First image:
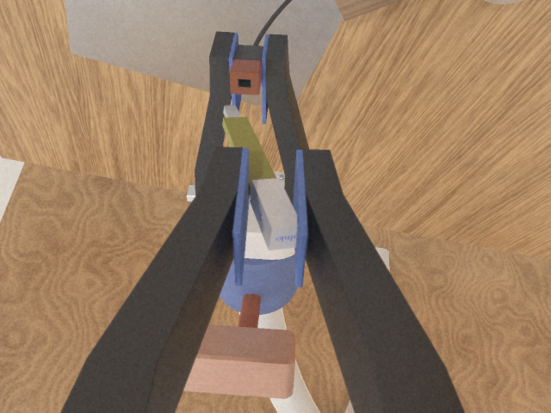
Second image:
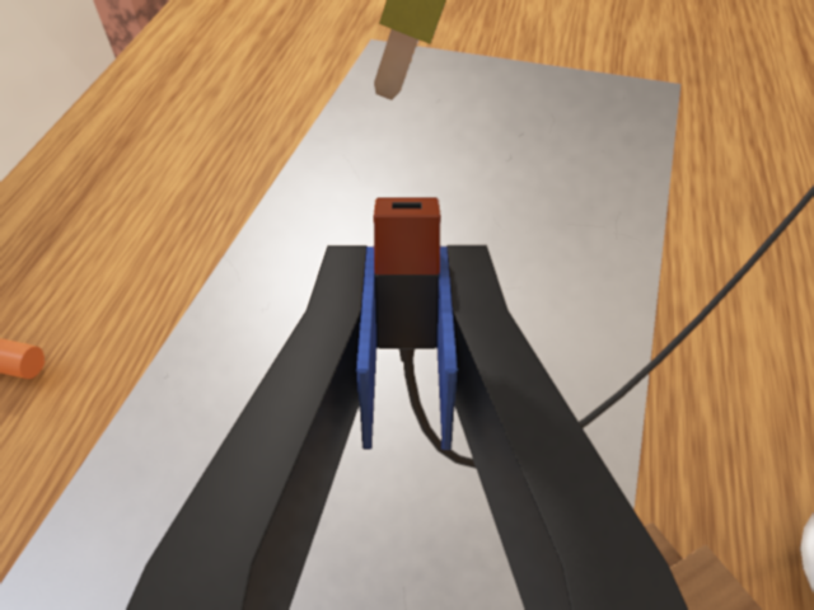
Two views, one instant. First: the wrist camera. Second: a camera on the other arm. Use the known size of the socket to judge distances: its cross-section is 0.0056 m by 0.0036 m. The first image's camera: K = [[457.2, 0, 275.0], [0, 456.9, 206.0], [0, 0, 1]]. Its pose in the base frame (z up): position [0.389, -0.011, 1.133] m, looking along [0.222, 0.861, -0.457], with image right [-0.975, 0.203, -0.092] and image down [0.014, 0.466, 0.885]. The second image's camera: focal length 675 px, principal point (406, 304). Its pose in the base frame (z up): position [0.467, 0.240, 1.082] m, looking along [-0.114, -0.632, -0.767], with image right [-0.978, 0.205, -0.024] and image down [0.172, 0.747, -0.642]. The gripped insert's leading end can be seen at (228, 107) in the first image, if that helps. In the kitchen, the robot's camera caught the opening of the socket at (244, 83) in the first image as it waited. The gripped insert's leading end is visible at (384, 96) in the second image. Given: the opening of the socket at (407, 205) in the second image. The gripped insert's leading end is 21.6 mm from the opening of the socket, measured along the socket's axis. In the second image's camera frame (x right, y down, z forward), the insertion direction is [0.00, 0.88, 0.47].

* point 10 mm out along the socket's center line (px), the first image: (241, 93)
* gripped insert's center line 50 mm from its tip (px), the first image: (259, 177)
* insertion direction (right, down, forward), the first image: [0.06, -0.65, 0.76]
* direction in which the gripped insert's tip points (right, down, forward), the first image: [-0.28, -0.64, 0.72]
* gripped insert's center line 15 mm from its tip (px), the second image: (411, 14)
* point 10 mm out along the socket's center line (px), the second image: (407, 156)
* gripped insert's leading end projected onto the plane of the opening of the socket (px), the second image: (385, 206)
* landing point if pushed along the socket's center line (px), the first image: (235, 84)
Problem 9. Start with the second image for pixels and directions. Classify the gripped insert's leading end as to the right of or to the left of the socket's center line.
left
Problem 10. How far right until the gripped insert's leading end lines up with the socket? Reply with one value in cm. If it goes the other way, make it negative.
0.42
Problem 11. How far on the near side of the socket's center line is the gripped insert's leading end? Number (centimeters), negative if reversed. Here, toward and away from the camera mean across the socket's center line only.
0.06
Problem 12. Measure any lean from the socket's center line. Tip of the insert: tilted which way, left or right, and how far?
19.8° to the left
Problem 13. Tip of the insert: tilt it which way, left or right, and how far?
19.8° to the right
